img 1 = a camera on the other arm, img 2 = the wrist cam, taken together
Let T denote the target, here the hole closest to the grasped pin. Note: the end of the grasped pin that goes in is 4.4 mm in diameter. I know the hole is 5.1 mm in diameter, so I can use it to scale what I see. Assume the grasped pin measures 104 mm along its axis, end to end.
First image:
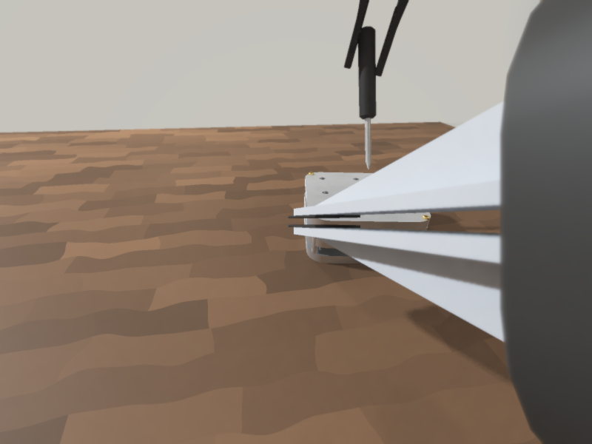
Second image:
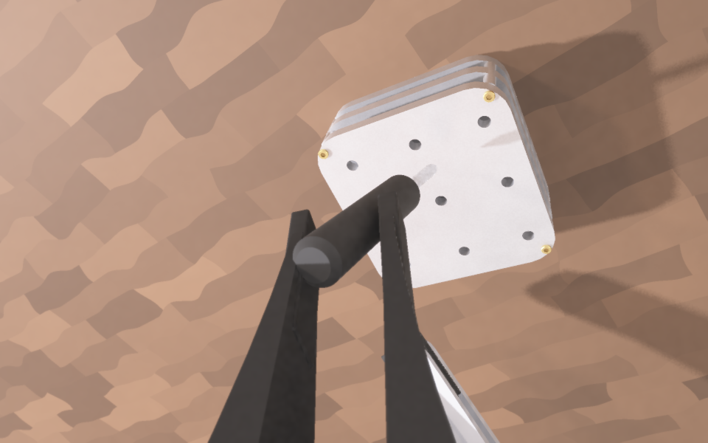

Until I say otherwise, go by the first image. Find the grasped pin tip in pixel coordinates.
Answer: [368, 169]
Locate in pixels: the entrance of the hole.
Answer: [356, 179]
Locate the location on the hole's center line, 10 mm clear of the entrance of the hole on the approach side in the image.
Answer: [357, 167]
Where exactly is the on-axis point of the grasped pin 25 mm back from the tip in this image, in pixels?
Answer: [368, 137]
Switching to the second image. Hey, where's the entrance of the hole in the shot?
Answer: [415, 144]
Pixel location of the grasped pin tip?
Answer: [435, 165]
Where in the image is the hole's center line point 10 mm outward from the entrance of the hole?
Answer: [412, 157]
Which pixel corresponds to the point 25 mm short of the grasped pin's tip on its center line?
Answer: [416, 181]
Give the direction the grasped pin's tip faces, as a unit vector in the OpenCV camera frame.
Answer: [0.39, -0.30, 0.87]
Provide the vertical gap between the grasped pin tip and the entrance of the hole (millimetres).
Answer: 11.0
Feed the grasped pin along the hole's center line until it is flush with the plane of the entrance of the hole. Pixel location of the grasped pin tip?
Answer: [438, 151]
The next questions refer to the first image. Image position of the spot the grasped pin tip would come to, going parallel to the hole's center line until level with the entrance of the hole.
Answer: [366, 182]
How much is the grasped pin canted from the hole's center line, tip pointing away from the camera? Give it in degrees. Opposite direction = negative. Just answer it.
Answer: -18.7
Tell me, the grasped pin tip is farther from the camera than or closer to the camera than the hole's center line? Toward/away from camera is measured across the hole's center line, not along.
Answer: Closer
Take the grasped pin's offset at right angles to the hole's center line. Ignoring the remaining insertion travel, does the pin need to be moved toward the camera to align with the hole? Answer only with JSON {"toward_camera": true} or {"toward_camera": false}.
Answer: {"toward_camera": false}
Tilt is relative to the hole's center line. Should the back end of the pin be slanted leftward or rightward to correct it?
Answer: It should be slanted rightward.
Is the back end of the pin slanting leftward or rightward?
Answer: It slants leftward.
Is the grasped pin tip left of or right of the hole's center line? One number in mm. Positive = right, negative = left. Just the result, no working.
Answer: 8.7
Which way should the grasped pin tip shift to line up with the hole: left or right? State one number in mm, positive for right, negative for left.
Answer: -8.7
